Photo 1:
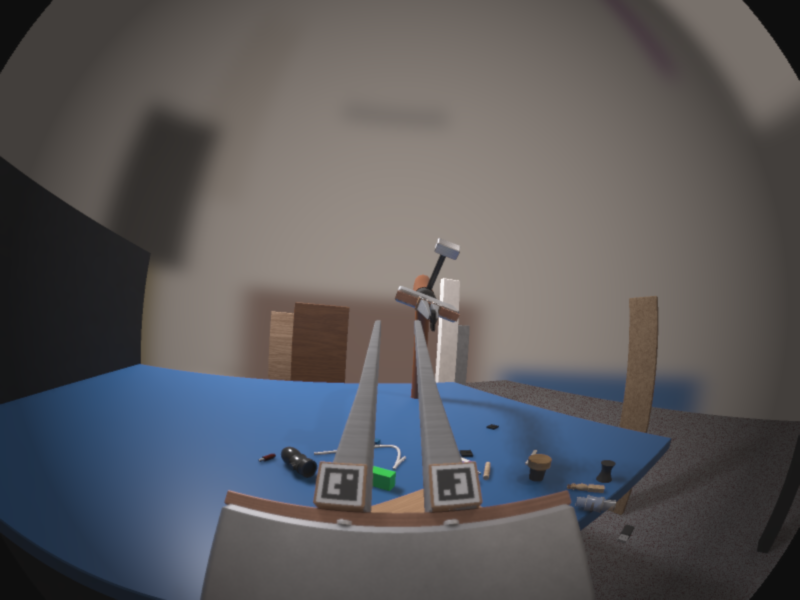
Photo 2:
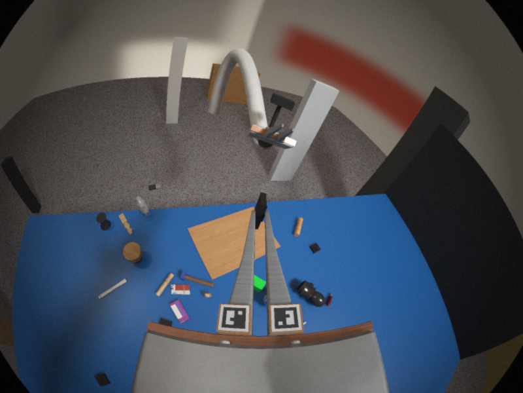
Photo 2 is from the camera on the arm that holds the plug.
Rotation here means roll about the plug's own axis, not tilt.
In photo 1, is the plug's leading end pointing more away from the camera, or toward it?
Toward

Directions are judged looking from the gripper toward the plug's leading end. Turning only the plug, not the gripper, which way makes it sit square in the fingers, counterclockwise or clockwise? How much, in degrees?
17° counterclockwise
